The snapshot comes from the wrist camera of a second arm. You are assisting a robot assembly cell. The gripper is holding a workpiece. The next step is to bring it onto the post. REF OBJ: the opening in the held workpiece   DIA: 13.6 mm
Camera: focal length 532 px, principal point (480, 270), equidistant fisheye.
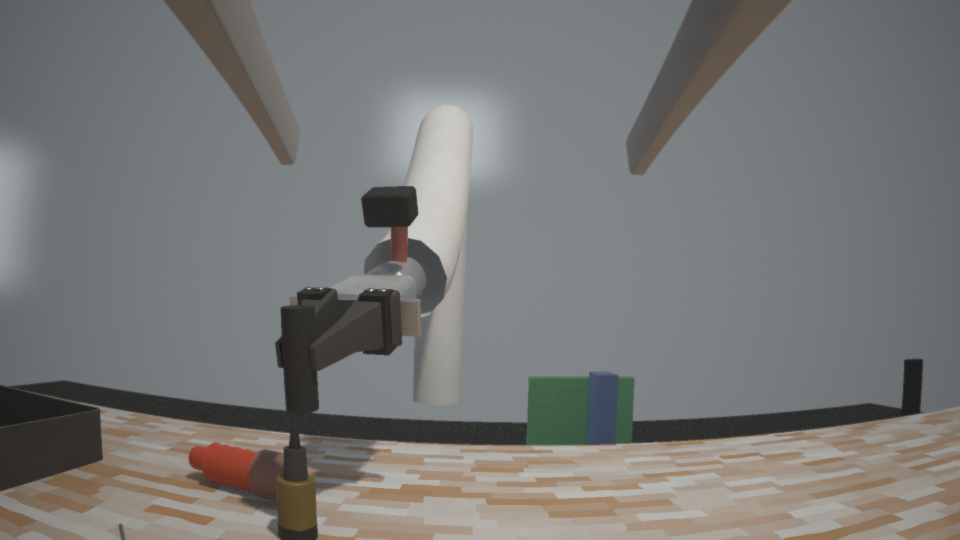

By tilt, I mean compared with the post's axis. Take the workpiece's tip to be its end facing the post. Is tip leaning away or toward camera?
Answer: away

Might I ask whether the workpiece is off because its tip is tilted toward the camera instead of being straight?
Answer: No

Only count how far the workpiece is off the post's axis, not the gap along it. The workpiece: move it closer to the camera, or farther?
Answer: Closer

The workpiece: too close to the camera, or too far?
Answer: Too far

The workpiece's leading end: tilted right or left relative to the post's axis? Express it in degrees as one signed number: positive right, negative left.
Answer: 4
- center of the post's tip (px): (294, 427)
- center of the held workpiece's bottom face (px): (302, 408)
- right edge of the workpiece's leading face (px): (319, 408)
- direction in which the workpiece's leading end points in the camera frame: [0.00, 1.00, 0.04]
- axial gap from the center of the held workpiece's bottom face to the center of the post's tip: 8.2 mm
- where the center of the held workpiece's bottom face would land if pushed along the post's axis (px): (302, 424)
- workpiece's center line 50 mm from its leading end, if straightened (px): (304, 312)
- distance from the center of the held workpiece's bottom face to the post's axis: 9.5 mm
